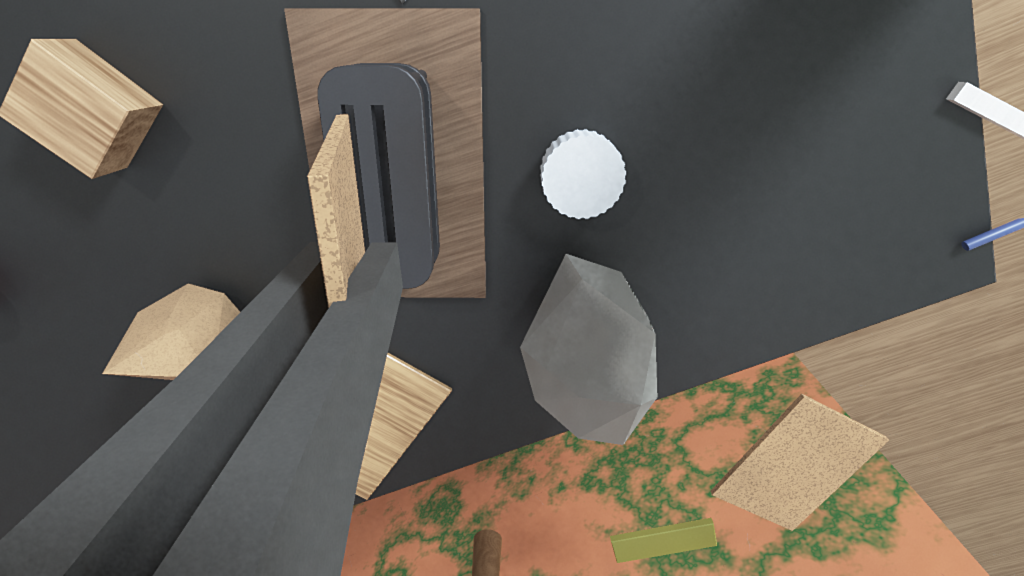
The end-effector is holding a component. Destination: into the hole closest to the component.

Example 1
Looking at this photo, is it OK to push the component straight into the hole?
No. Tilt the component's rear end 14° to the left, pivoting on its leading end. Move the component 2.2 mm to the right and 1.6 mm toward the bottom of the picture. Then push it straight in.
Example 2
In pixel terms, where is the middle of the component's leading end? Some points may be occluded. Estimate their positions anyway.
(354, 210)
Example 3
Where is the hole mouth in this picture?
(385, 188)
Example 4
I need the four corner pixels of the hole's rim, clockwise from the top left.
(370, 104), (383, 104), (398, 262), (386, 262)
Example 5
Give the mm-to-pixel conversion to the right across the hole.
2.4
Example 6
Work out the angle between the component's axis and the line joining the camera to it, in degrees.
17°
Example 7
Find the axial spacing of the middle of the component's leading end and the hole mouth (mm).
37.5 mm
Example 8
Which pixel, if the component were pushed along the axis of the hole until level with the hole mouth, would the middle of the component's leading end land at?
(379, 185)
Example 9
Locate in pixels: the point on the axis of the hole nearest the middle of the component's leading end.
(361, 215)
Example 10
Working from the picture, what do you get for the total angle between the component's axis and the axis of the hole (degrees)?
14°
